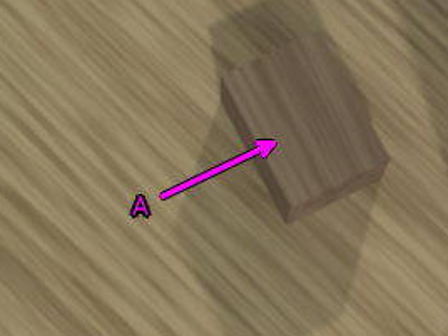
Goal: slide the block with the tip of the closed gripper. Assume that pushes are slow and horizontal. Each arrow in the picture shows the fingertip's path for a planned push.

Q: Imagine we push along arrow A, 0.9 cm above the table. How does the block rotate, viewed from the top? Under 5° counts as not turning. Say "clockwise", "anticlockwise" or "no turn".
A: no turn
